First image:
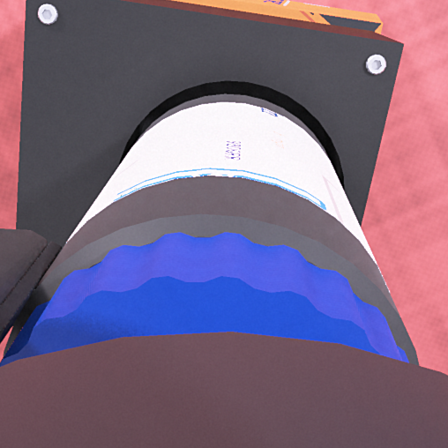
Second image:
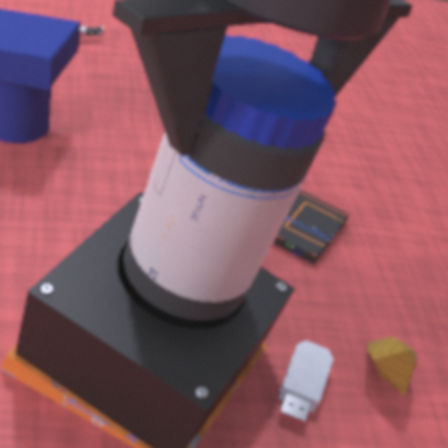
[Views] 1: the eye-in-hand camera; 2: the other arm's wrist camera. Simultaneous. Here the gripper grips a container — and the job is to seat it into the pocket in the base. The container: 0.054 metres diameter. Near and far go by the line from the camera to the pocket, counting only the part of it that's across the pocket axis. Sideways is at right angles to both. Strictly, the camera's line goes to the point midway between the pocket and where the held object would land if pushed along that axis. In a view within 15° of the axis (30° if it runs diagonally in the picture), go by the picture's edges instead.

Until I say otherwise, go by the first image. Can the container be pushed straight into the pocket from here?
Yes. It's lined up and straight, so slide it straight in.
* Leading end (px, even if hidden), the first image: (227, 201)
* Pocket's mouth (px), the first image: (229, 196)
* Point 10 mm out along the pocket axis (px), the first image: (228, 209)
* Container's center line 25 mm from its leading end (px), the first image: (224, 236)
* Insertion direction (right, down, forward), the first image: [0.05, -0.35, 0.94]
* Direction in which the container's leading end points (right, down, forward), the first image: [0.05, -0.35, 0.94]
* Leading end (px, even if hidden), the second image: (184, 274)
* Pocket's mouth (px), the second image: (182, 276)
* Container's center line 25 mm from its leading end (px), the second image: (202, 232)
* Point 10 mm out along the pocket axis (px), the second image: (189, 260)
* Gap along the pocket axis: 2 mm
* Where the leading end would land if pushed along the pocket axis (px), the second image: (183, 277)
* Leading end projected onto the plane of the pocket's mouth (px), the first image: (228, 198)
